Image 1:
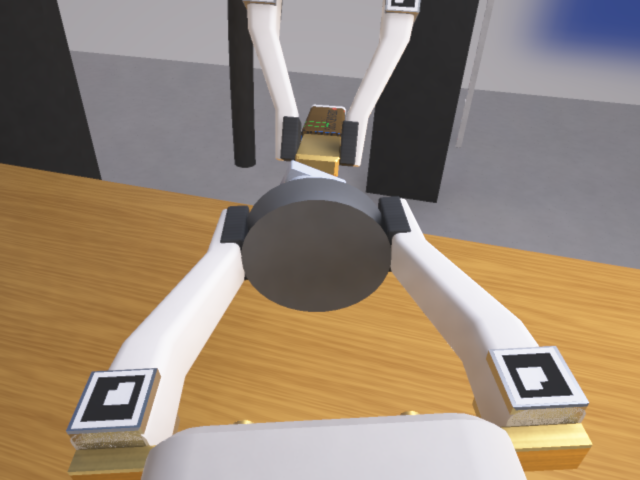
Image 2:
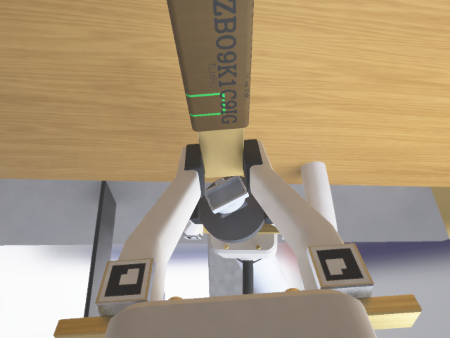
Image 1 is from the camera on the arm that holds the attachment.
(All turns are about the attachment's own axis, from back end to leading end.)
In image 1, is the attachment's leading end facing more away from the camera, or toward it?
away
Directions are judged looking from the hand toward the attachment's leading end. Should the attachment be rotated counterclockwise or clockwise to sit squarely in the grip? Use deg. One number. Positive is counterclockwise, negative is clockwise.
27
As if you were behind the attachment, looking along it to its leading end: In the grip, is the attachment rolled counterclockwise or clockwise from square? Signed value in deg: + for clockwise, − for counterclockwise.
27
